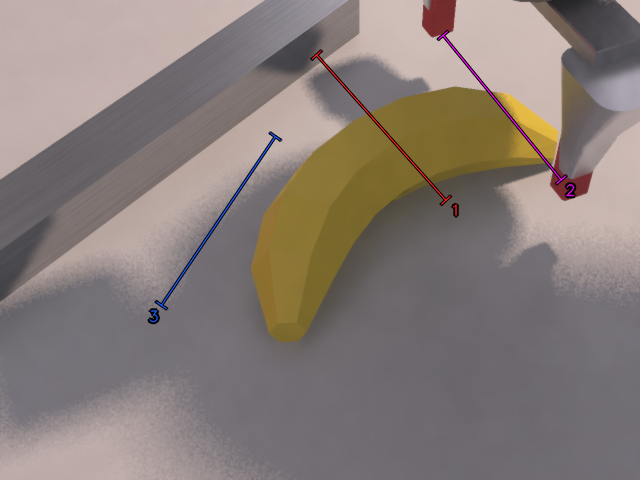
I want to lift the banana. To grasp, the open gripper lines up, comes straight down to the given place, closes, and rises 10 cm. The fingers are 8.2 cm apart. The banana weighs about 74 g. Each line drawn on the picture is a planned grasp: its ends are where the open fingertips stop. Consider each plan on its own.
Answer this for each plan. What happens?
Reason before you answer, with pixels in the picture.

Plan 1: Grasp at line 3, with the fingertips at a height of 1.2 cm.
Open fingertips: (161, 305) and (275, 136)
Way in: clear.
Between the pads: nothing. They close 1.0 cm to the side of it.
Answer: The fingers miss it, and close on air.

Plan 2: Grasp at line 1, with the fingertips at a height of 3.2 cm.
Open fingertips: (316, 55) and (445, 200)
Way in: clear.
Between the pads: nothing. They close 0.3 cm short of it.
Answer: The fingers miss it, and close on air.
